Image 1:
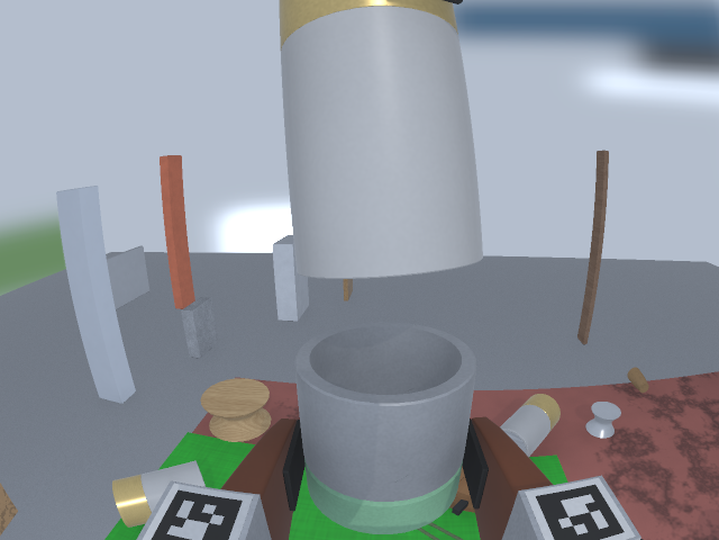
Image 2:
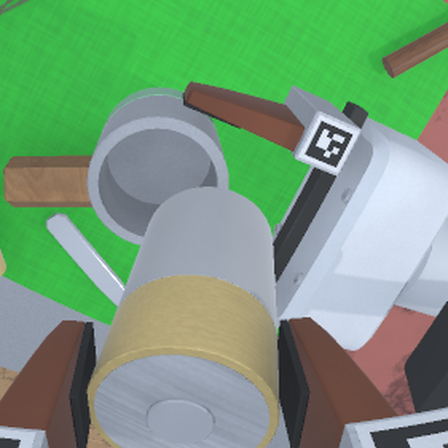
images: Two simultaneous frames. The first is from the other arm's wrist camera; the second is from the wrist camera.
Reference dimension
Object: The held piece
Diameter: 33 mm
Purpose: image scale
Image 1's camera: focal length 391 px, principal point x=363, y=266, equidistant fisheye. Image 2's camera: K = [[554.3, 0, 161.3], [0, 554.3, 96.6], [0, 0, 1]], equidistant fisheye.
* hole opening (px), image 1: x=385, y=354
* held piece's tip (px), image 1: x=390, y=264
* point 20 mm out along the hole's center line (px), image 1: x=386, y=271
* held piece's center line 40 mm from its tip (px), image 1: x=370, y=50
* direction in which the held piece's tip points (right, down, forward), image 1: [0.09, 0.99, 0.12]
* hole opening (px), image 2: x=157, y=185
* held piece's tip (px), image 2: x=209, y=243
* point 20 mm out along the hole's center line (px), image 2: x=156, y=214
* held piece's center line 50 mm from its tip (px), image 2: x=188, y=375
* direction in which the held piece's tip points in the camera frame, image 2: [0.15, -0.26, 0.95]
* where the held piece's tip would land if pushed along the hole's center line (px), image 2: x=203, y=203
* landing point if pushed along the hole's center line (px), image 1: x=388, y=387
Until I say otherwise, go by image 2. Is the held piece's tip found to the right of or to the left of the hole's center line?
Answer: right
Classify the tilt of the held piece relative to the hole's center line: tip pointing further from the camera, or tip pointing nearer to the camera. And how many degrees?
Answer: nearer, 1°
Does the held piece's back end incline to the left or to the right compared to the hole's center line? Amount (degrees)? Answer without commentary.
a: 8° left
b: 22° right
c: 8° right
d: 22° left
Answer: a
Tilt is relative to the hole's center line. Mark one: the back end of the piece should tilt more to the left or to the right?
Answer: right
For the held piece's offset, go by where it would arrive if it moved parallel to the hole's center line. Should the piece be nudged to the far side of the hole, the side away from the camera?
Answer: No
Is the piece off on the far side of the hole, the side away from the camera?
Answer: Yes
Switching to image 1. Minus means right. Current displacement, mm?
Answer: -1 mm
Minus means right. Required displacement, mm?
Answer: 1 mm
